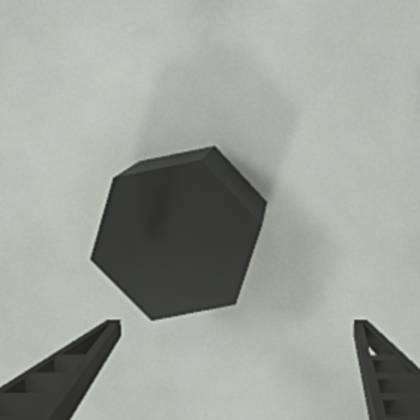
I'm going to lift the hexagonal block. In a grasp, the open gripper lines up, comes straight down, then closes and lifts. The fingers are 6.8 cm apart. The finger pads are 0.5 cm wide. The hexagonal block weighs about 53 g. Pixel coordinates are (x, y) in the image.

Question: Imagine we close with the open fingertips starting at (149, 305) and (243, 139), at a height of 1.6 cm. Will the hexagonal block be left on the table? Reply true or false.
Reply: false
